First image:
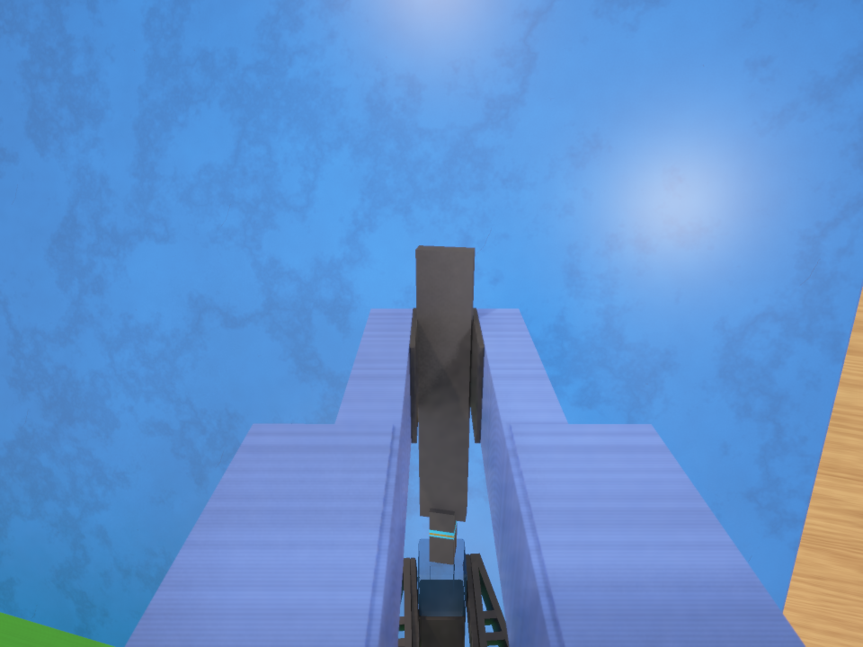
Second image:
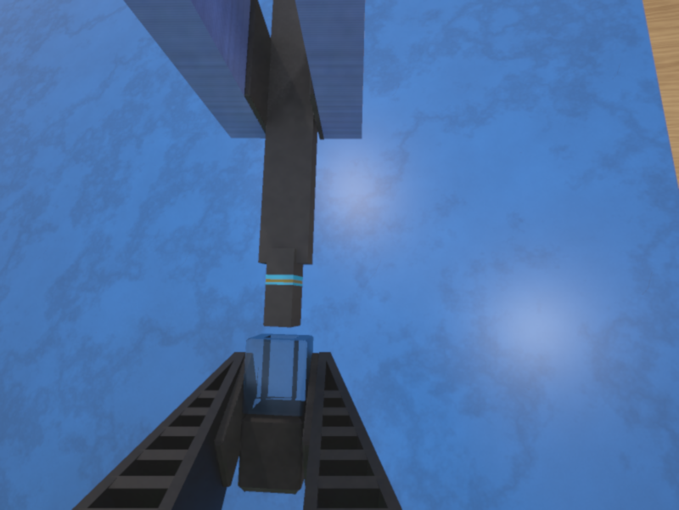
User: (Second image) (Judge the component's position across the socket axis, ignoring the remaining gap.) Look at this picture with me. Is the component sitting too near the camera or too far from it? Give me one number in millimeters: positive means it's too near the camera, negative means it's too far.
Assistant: +1.6 mm
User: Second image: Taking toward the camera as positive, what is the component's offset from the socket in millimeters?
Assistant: 1.6 mm
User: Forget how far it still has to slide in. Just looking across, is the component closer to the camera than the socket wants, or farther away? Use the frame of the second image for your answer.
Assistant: closer
